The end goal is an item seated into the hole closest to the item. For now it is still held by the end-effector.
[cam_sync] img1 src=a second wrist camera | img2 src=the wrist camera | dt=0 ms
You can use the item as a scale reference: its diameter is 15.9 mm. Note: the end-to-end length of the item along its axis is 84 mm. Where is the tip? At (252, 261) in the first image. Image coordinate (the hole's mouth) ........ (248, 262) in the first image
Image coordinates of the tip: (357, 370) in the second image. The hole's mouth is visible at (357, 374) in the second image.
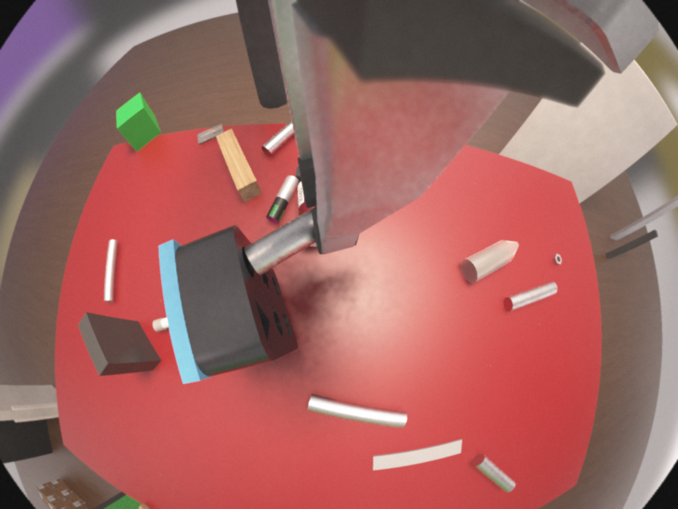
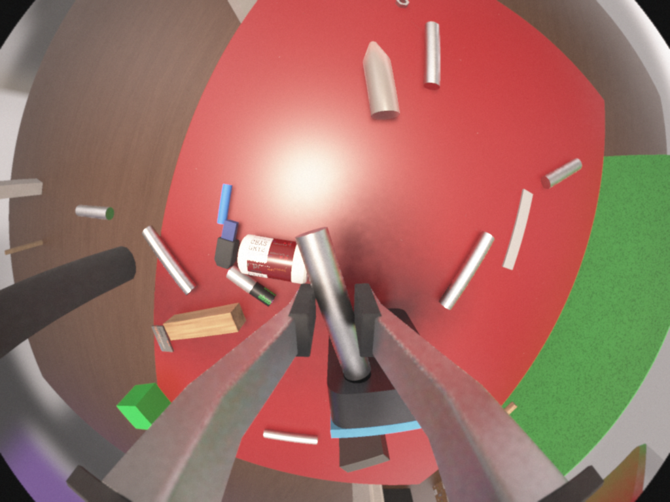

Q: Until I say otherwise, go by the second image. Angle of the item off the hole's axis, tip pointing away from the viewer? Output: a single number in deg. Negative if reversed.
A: 1

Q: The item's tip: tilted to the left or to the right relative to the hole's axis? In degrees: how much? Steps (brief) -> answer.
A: Tip at (357, 370)
50 mm back along its center line: (332, 297)
If it were straight, that would be at (354, 293)
The difference has a component of 22.6 px to the left
At about 2.03 px/mm, that's 22.6 / 2.03 = 11.1 mm
Its tail end leans asin(11.1 / 50) = 13° that way, so its tip points to the right
So: Right, 13°
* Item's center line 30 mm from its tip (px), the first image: (303, 231)
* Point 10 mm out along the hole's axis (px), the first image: (266, 255)
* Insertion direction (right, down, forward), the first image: [-0.94, 0.31, -0.13]
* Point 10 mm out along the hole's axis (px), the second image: (356, 361)
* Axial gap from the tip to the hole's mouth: 1.9 mm
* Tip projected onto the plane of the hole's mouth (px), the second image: (357, 373)
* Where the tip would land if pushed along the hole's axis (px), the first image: (248, 262)
